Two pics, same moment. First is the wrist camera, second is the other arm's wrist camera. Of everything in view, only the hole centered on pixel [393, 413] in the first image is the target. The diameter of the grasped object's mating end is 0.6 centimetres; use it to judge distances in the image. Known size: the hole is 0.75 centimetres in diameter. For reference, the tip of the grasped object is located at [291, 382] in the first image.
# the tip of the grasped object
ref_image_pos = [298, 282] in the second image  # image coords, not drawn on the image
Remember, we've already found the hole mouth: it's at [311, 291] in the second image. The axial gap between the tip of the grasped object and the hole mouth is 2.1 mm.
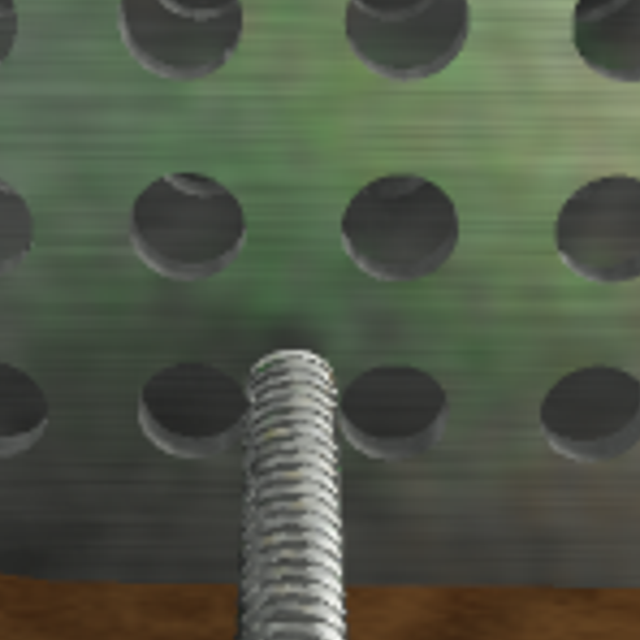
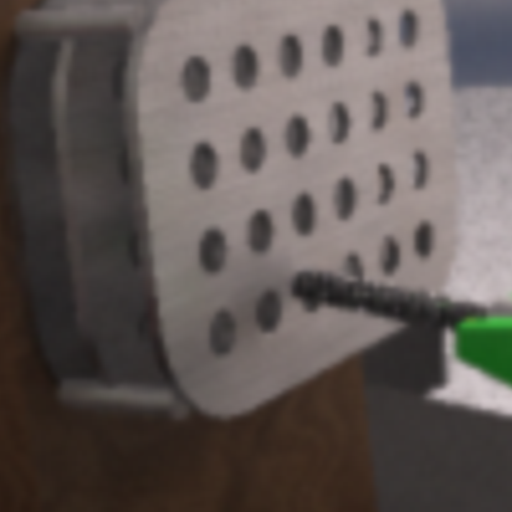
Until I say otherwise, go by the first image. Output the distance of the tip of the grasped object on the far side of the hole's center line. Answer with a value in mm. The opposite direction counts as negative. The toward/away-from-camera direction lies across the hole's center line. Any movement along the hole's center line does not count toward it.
-4

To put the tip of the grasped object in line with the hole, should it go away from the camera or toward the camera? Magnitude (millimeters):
away, 4 mm
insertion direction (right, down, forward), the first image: [0.01, -0.38, 0.92]
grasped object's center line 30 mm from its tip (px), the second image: [455, 315]
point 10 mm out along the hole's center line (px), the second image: [360, 294]

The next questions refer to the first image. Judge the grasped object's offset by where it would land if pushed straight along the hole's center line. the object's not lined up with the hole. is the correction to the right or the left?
to the right

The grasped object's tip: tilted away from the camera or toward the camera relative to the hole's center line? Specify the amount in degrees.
toward, 9°

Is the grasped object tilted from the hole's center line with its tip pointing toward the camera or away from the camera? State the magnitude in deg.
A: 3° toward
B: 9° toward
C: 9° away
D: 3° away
B
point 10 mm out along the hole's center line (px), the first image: [402, 499]
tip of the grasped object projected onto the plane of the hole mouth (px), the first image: [292, 366]
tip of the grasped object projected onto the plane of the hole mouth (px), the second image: [288, 281]

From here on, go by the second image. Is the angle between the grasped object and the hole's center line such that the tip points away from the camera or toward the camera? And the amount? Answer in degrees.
toward, 3°

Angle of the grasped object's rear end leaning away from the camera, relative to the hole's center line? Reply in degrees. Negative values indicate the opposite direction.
3

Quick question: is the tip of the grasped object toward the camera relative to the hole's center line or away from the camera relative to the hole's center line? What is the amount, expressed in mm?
toward, 8 mm

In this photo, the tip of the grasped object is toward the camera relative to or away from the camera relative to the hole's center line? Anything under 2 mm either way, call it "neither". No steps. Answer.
toward
